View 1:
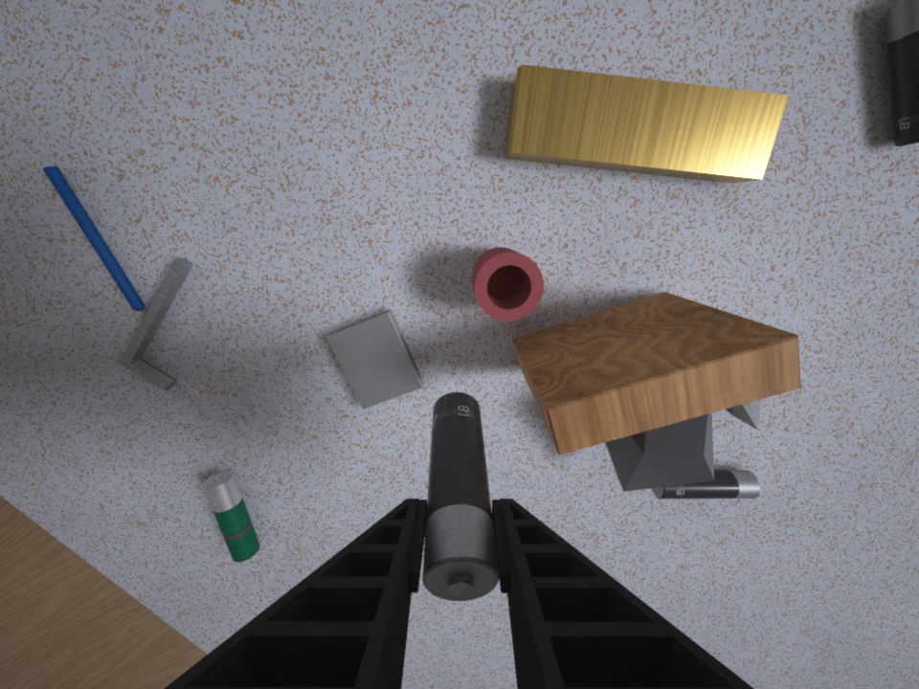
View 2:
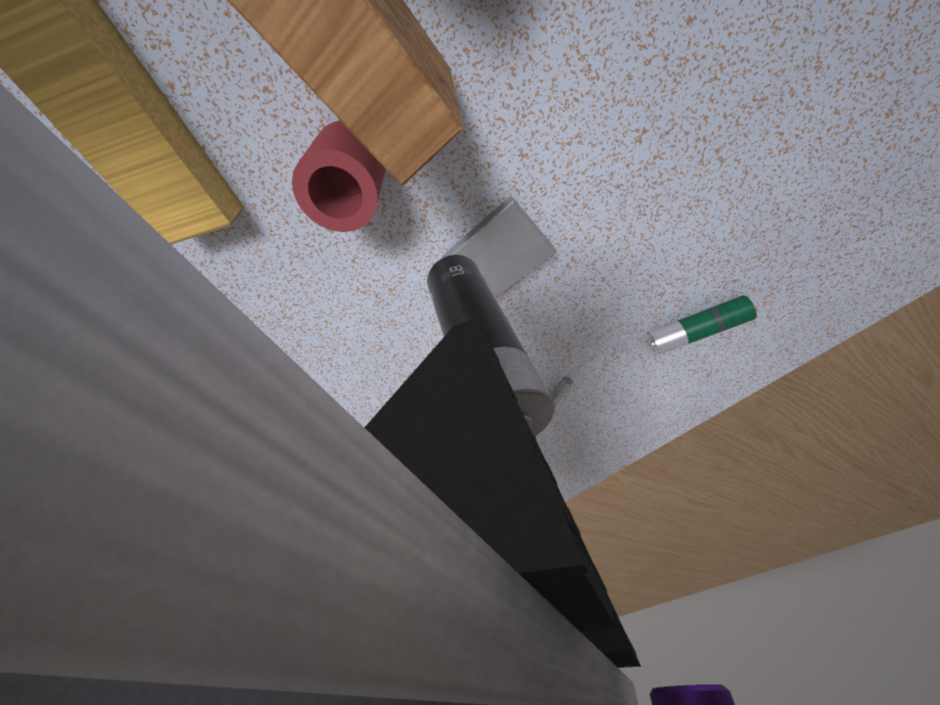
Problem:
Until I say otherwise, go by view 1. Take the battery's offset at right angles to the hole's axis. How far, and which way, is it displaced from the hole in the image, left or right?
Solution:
26.8 mm left

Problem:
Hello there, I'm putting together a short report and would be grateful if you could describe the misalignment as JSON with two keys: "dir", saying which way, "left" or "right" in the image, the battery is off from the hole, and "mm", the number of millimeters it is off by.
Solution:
{"dir": "left", "mm": 26.8}

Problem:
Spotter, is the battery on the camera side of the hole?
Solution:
No

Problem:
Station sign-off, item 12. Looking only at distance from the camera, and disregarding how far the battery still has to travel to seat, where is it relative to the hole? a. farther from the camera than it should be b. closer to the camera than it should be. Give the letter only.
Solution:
a

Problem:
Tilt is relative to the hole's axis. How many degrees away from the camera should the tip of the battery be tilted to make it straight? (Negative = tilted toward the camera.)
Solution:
10.8°

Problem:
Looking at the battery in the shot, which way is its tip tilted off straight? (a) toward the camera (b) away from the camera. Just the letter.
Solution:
a

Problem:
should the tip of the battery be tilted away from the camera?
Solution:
yes
